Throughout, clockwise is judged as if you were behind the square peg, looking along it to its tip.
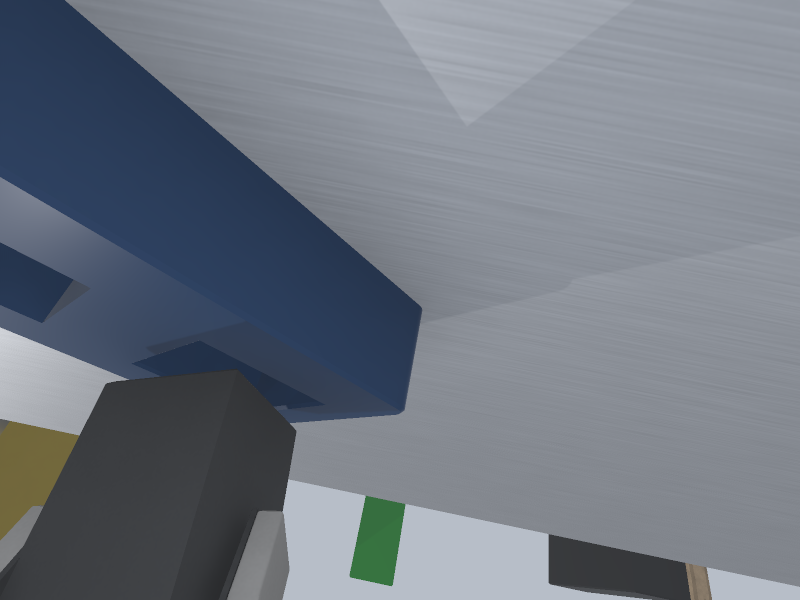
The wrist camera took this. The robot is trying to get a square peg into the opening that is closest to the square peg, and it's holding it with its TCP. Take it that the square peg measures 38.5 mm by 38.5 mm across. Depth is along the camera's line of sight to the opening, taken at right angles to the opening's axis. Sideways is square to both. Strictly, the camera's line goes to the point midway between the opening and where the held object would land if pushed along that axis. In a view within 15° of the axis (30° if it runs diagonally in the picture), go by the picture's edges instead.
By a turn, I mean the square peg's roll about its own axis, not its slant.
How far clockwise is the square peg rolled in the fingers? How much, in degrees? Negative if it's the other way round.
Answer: -13.6
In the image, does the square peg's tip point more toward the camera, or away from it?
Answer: Away
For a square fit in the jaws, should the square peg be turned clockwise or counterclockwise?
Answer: Clockwise
